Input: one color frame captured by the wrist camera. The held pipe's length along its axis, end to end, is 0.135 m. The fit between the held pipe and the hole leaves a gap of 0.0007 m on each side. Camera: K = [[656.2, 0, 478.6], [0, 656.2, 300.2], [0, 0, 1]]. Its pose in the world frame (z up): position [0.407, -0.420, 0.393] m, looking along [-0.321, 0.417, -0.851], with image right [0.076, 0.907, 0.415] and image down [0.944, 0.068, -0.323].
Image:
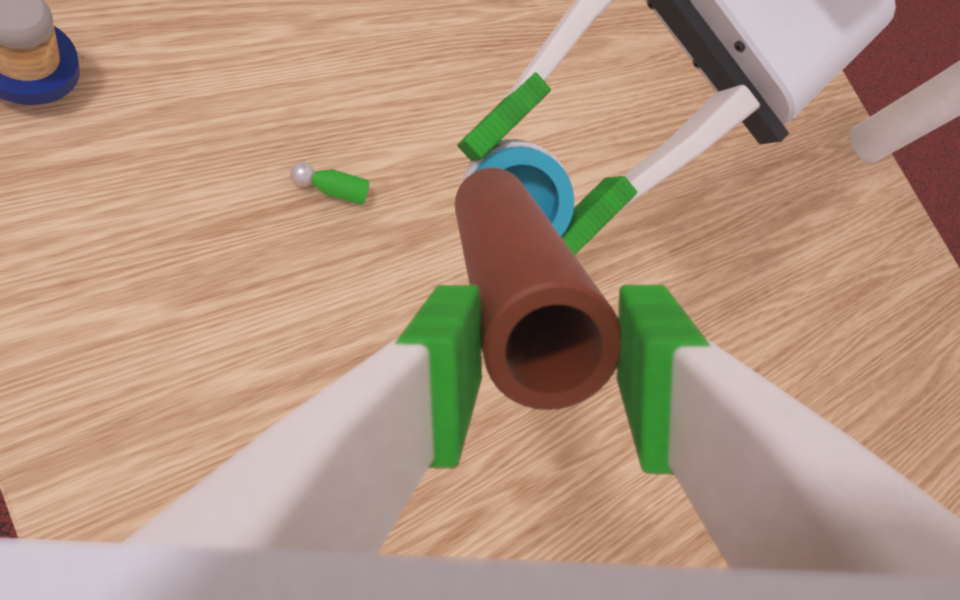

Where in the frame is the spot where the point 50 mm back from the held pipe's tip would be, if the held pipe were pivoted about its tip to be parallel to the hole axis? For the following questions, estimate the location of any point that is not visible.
(501, 228)
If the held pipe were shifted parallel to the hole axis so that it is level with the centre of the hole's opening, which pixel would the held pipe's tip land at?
(490, 203)
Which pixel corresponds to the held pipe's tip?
(491, 204)
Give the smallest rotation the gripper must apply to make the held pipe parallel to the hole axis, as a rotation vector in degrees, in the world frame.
[1, -3, -2]
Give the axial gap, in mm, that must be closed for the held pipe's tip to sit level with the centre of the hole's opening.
Hard to tell when looking along the axis: roughly 0 to 9 mm. A look from the side would help.
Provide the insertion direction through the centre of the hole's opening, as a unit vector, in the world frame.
[-0.59, 0.33, -0.74]
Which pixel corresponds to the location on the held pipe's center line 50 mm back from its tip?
(506, 238)
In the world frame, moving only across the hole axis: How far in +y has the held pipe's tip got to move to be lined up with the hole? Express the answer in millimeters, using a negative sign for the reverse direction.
11
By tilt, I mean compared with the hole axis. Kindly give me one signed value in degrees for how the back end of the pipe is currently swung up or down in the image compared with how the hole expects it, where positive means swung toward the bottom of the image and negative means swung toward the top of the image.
+4°
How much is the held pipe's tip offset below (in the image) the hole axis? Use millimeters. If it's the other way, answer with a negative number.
0
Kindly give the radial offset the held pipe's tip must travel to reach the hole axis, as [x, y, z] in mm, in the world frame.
[0.5, 11.3, 4.7]
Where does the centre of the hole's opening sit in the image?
(521, 203)
